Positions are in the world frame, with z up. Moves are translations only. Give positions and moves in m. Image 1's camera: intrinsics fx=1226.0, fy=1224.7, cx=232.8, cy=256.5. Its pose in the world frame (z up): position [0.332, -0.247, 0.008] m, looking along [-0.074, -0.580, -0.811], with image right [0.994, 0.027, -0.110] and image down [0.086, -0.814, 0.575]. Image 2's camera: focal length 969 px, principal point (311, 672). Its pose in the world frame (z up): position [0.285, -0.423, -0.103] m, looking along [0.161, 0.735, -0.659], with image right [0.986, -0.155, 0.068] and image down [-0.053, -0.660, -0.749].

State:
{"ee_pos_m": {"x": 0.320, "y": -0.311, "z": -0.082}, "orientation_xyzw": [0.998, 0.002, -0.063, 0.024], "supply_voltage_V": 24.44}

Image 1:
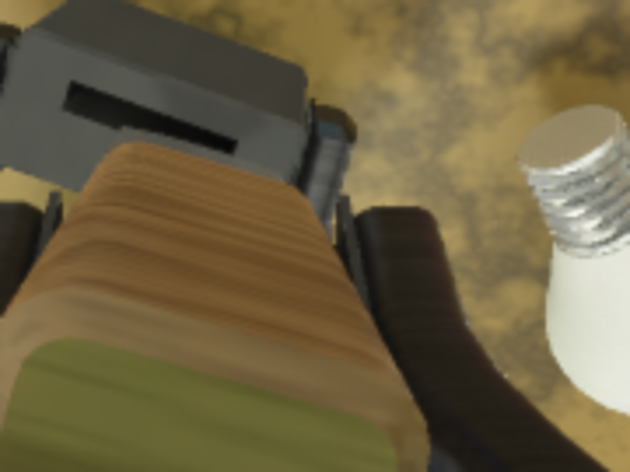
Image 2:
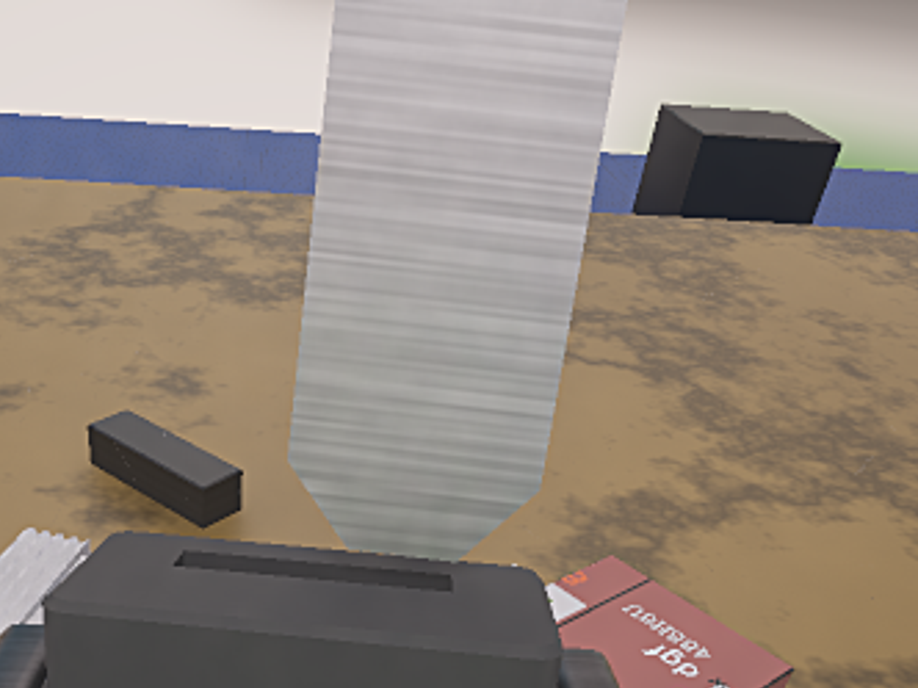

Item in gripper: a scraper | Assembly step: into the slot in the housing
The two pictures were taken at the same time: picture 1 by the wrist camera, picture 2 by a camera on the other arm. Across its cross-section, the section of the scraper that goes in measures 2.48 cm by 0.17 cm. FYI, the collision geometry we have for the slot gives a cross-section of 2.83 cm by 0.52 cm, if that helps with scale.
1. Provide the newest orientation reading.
[0.998, 0.002, -0.063, 0.024]
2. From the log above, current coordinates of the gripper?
{"x": 0.320, "y": -0.311, "z": -0.082}
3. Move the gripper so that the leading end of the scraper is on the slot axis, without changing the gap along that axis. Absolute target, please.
{"x": 0.312, "y": -0.308, "z": -0.082}
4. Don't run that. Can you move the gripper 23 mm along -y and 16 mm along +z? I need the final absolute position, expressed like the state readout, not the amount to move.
{"x": 0.320, "y": -0.334, "z": -0.066}
